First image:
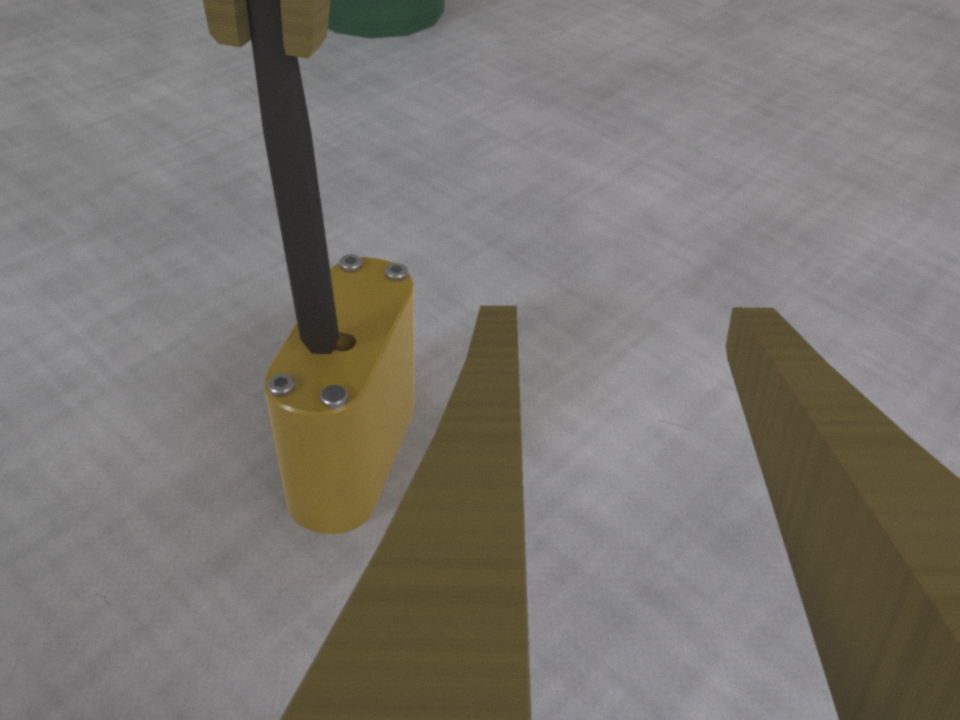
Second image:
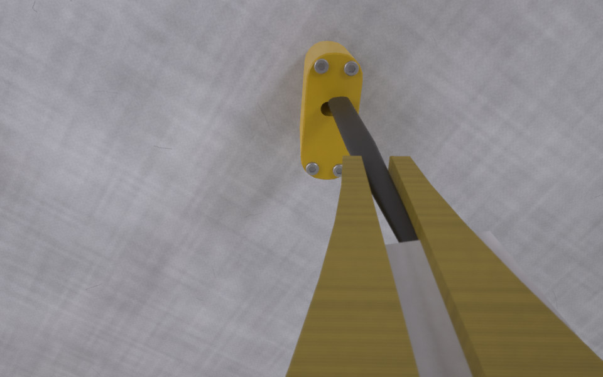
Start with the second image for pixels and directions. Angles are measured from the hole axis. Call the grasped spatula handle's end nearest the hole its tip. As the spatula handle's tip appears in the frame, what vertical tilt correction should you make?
Tip tilted down

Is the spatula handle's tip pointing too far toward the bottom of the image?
No

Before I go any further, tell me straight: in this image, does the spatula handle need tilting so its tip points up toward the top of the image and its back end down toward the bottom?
No

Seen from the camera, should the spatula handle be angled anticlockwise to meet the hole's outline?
No

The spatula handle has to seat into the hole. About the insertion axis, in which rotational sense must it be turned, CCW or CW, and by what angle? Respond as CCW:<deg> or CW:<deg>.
CW:11

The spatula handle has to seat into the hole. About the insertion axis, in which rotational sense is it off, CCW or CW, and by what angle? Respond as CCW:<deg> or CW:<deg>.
CCW:11

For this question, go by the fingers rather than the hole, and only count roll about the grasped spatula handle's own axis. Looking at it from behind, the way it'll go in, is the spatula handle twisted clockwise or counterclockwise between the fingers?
counterclockwise

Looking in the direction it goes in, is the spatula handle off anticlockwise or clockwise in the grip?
anticlockwise

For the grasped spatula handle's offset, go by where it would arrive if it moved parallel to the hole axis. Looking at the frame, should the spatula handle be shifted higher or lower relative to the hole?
Lower

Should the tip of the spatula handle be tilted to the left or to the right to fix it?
The tip should be tilted to the right.

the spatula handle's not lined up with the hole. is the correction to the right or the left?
to the left

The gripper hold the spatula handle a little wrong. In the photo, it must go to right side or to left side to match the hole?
Left side

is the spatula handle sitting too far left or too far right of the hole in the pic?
too far right
